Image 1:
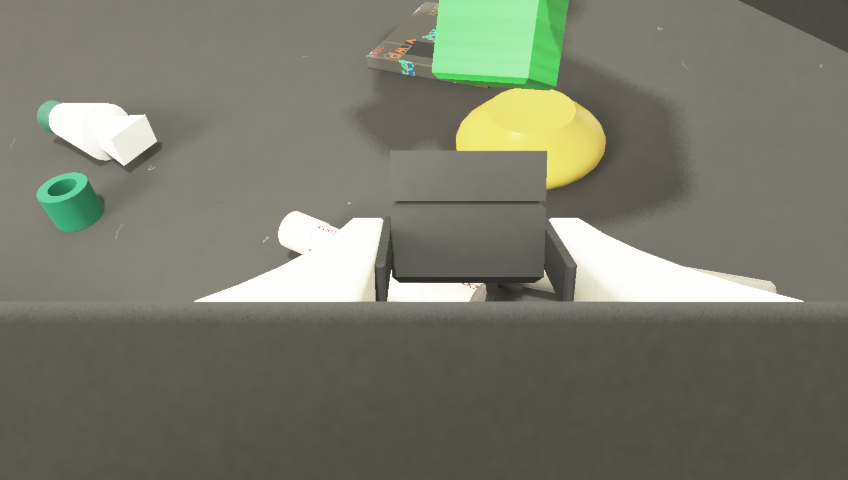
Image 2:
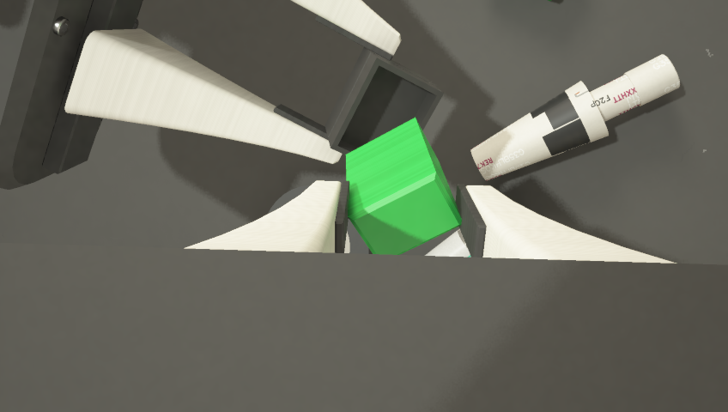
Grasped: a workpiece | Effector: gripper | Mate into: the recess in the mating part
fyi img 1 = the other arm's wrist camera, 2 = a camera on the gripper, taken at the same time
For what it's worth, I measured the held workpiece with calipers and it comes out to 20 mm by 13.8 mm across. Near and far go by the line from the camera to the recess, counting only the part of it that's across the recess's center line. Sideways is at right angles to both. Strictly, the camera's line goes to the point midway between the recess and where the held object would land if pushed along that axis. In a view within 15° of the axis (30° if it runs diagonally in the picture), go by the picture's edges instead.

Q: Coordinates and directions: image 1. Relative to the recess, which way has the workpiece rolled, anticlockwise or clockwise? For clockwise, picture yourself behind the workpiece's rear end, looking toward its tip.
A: Clockwise

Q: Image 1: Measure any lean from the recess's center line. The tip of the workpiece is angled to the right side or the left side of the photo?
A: It is angled to the left side.

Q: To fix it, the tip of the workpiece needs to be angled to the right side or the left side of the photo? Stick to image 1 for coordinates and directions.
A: It needs to be angled to the right side.

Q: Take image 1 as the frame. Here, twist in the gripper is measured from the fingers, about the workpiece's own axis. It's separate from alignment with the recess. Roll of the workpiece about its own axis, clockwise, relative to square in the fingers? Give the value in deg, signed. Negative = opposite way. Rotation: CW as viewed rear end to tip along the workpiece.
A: -31

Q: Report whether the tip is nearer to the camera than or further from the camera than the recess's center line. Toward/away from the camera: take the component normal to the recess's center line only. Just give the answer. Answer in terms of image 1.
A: Further

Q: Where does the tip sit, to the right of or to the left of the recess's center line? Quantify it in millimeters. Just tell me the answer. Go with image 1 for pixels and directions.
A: Right, 5.3 mm

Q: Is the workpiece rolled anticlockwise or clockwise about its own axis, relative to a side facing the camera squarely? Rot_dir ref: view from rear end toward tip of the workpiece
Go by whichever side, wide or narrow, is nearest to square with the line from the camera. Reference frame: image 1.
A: Clockwise

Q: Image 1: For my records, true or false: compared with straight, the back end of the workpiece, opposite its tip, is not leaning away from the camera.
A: True

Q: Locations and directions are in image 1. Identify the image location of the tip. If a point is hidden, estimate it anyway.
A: (493, 84)

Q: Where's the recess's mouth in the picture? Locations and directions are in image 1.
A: (464, 150)

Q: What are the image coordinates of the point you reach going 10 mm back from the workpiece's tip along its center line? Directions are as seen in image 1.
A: (500, 30)

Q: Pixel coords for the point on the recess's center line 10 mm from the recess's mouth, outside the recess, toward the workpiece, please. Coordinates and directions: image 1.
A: (465, 97)

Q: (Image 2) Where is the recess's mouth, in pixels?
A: (386, 120)

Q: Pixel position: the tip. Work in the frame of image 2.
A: (392, 156)

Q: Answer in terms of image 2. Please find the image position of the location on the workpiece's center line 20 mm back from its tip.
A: (400, 192)

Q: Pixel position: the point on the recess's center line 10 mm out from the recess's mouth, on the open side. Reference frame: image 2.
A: (393, 131)

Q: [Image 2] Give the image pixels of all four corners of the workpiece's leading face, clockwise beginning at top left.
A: (350, 154), (413, 120), (433, 158), (372, 189)

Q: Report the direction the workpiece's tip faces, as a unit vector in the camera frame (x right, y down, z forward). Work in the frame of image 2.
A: [-0.04, -0.49, 0.87]

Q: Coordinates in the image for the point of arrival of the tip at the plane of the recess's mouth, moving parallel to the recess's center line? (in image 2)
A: (383, 141)

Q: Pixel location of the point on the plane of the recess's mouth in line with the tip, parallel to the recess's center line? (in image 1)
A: (492, 150)

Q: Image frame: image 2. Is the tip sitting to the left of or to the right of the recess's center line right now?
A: Left

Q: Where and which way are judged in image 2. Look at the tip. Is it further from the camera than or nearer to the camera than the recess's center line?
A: Further
